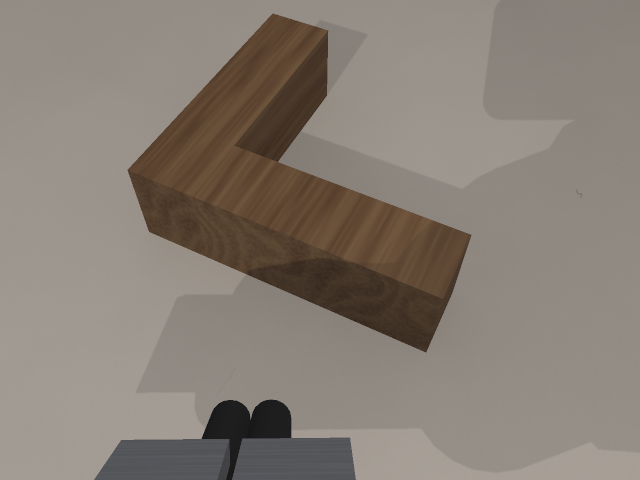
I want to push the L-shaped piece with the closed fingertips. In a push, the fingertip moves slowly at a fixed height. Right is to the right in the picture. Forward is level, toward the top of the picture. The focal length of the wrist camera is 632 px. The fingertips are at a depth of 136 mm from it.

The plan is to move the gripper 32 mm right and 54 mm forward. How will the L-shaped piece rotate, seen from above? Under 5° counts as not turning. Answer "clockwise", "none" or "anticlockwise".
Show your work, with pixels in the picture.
The push goes from (251, 427) to (386, 228).
In the picture, it goes mostly up.
The center of mass is at (278, 178). Projected to the push's height, it's at (278, 173).
The push's line passes right of the center of mass.
Pushing up, right of the center of mass, turns it counterclockwise.
Answer: anticlockwise
